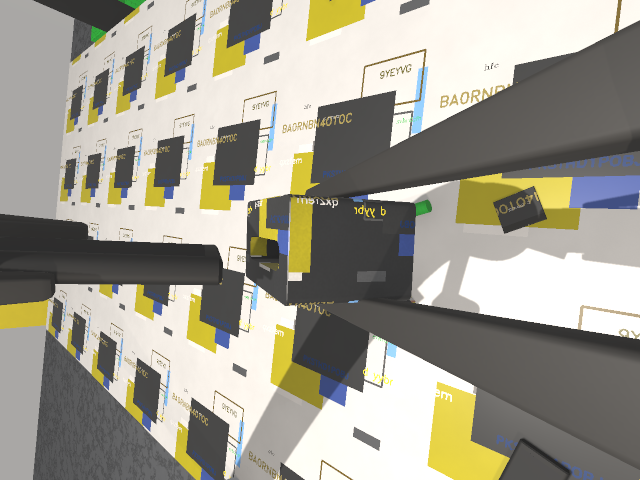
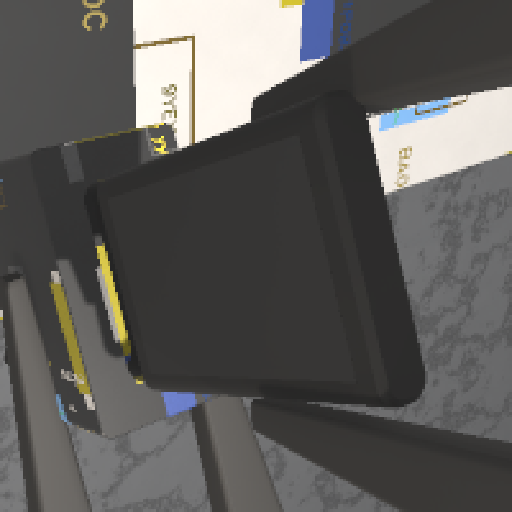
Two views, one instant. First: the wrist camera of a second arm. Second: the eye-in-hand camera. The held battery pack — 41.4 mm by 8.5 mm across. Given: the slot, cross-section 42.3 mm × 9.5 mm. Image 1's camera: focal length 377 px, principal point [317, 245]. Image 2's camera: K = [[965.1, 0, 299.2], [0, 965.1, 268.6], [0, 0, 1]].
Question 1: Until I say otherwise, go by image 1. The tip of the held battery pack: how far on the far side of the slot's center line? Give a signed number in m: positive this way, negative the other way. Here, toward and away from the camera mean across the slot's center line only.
0.0015
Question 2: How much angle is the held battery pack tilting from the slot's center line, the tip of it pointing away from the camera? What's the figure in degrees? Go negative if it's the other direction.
-4
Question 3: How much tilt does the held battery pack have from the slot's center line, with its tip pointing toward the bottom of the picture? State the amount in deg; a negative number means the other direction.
2
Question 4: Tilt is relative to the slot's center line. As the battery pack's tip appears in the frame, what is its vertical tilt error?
Tip tilted down
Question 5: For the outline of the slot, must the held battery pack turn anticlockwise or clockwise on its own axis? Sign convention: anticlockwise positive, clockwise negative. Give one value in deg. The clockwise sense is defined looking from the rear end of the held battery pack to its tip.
2
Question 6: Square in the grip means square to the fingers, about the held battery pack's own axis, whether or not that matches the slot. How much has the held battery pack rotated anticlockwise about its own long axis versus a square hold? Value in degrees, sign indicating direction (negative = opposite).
13
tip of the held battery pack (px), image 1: [219, 262]
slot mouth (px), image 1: [262, 251]
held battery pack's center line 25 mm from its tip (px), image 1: [139, 260]
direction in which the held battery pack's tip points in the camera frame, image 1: [0.95, 0.04, 0.30]
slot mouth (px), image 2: [127, 281]
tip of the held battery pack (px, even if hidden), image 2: [138, 283]
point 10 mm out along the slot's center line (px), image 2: [148, 282]
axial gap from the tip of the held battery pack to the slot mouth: 0.0147 m
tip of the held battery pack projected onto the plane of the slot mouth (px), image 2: [108, 281]
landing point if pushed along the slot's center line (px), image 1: [261, 262]
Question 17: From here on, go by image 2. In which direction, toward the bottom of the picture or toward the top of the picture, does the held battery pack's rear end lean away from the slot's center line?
up
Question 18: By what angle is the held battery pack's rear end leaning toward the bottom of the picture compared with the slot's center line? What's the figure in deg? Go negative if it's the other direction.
-5
